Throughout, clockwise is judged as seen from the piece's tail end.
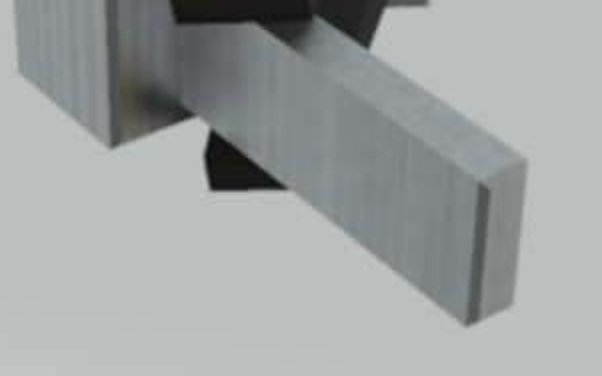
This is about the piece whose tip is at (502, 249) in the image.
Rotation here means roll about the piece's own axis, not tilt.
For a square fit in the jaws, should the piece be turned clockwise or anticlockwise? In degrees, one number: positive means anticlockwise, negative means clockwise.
-11
